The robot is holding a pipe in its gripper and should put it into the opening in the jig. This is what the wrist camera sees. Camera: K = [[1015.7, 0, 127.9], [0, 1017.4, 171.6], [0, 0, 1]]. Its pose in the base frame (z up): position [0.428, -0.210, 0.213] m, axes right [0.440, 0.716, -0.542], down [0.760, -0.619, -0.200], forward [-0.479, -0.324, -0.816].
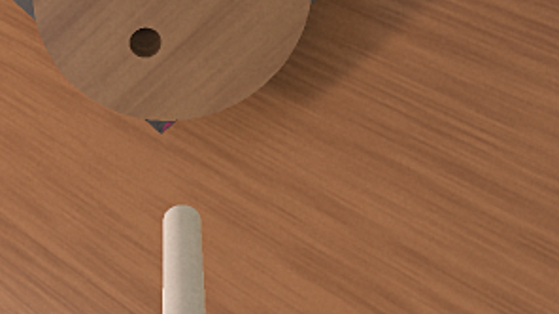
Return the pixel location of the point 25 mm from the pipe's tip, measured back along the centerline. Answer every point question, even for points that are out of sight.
(183, 302)
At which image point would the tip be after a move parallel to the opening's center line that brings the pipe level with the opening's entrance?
(162, 97)
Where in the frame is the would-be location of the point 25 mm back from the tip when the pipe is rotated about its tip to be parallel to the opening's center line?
(195, 304)
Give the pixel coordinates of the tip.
(182, 220)
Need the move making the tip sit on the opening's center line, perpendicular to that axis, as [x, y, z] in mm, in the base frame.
[-7.3, 6.6, 10.1]
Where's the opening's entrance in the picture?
(145, 42)
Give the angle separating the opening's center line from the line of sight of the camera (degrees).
23°
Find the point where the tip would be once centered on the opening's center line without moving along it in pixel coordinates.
(161, 157)
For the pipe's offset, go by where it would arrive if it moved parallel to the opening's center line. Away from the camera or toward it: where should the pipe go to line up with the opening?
Toward it
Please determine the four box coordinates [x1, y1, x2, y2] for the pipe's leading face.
[163, 204, 200, 236]
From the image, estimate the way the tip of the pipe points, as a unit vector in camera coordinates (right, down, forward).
[0.04, -0.49, 0.87]
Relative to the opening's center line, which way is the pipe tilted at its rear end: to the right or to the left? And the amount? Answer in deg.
left, 4°
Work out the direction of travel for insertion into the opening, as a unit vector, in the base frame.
[-0.81, 0.00, -0.58]
